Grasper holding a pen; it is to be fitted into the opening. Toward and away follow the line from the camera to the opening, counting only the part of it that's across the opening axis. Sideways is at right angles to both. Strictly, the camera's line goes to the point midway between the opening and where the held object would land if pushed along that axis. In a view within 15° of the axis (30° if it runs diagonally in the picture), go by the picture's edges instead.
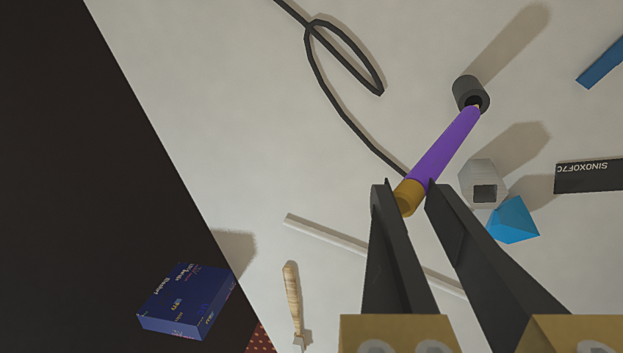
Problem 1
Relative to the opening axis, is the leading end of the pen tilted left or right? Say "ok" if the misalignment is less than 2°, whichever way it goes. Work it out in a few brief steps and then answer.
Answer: Leading end at [478, 104]
50 mm back along its center line: [450, 140]
If it were straight, that would be at [500, 145]
The difference has a component of 41.7 px left
At about 2.9 px/mm, that's 41.7 / 2.9 = 14.4 mm
Its back end leans asin(14.4 / 50) = 17° that way, so its leading end points right
=> right
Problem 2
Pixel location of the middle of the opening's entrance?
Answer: [473, 103]
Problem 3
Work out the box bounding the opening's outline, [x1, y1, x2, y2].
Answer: [464, 95, 482, 111]
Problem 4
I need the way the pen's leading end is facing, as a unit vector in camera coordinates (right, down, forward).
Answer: [0.57, -0.43, 0.71]
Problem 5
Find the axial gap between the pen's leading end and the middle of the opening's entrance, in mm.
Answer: 10.4
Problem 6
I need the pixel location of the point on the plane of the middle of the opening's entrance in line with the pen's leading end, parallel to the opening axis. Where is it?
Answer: [474, 98]
